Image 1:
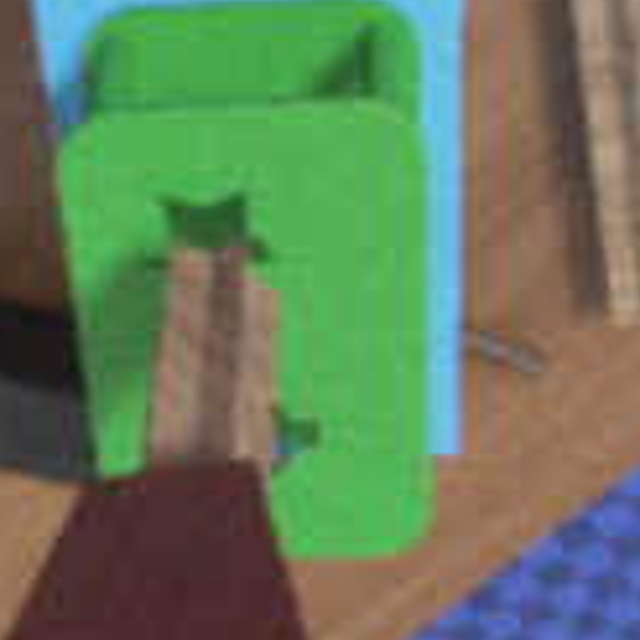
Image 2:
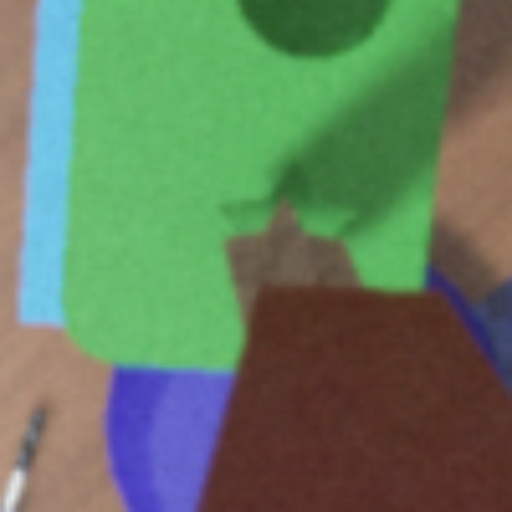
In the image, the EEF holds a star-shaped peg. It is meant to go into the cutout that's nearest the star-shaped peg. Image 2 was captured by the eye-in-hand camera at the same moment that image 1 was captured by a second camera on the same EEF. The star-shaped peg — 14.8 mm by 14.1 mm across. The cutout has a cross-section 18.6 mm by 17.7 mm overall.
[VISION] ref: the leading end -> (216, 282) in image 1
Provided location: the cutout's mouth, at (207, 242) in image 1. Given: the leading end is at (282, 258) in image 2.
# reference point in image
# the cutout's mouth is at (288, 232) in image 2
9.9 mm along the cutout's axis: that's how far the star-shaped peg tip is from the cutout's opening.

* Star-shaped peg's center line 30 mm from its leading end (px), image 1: (203, 435)
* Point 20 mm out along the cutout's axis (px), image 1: (198, 334)
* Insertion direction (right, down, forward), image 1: [0.06, -0.62, 0.78]
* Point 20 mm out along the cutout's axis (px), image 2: (306, 281)
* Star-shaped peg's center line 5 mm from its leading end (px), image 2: (286, 271)
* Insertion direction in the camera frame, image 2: [-0.11, -0.29, 0.95]
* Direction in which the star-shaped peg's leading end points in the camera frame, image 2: [-0.11, -0.29, 0.95]
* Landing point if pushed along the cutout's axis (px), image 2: (274, 235)
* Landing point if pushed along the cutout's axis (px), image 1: (220, 238)
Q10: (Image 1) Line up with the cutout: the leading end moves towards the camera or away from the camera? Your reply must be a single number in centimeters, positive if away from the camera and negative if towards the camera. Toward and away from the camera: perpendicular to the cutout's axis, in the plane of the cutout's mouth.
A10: 0.1
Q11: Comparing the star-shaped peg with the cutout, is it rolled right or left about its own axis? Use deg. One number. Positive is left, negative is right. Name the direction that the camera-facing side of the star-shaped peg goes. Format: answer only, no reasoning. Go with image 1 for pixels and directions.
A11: 3
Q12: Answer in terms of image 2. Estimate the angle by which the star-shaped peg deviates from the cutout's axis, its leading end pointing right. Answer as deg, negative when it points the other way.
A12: 0
